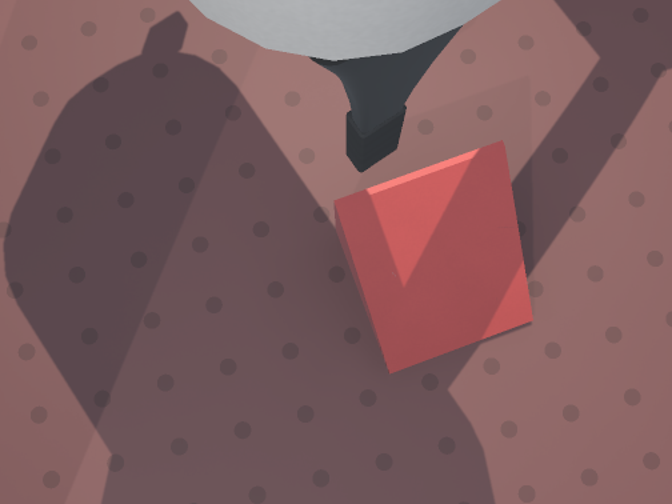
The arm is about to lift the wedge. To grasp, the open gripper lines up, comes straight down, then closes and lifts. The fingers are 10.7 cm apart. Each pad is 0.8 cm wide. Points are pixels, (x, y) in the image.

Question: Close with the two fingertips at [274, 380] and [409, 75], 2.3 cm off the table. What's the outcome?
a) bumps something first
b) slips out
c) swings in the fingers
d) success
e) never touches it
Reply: b
